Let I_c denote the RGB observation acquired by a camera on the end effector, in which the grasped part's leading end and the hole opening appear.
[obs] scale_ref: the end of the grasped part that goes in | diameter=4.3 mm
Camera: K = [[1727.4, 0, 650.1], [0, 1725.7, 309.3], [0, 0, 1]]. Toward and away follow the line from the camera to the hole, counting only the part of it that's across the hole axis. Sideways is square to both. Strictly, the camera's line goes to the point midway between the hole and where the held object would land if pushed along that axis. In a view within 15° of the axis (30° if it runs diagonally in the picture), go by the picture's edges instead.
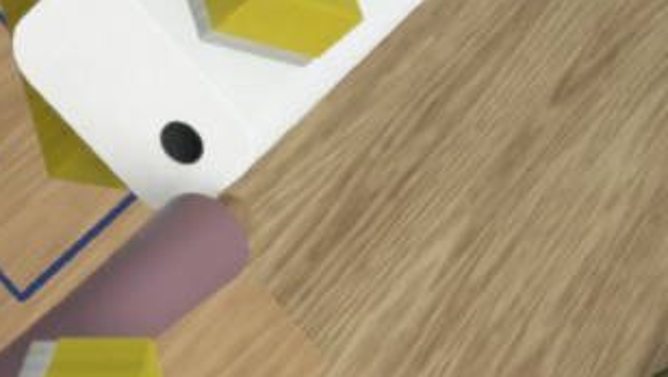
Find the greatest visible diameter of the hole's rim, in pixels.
48

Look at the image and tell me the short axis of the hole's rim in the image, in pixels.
37

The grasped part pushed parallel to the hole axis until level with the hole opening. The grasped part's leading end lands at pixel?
(239, 207)

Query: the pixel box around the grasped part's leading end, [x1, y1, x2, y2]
[213, 193, 253, 233]

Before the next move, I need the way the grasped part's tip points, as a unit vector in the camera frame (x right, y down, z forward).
[0.27, -0.45, 0.85]

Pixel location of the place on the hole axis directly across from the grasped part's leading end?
(174, 148)

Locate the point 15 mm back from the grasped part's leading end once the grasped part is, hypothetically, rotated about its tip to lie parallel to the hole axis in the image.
(163, 283)

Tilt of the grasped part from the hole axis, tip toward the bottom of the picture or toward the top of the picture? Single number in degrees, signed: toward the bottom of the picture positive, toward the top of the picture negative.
3

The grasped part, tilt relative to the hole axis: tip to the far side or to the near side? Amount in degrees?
0 deg

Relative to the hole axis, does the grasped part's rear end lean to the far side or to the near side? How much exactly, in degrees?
0 deg

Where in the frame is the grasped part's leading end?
(233, 213)

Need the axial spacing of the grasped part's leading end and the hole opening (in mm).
1.5

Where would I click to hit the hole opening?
(181, 143)

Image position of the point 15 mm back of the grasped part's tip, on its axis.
(156, 278)
